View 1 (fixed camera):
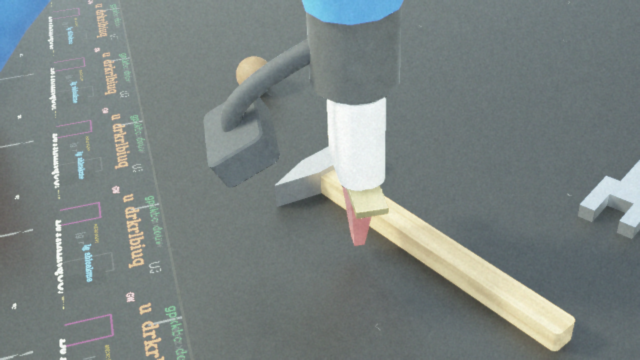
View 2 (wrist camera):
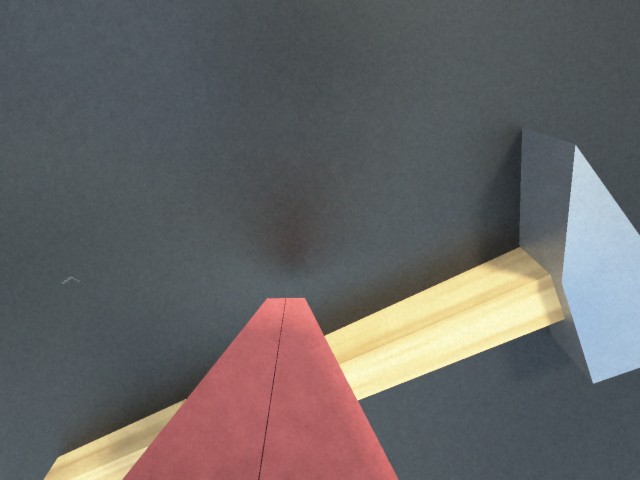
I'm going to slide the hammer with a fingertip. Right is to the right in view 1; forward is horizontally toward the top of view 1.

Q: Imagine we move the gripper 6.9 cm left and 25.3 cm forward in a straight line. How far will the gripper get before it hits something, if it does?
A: About 4.6 cm
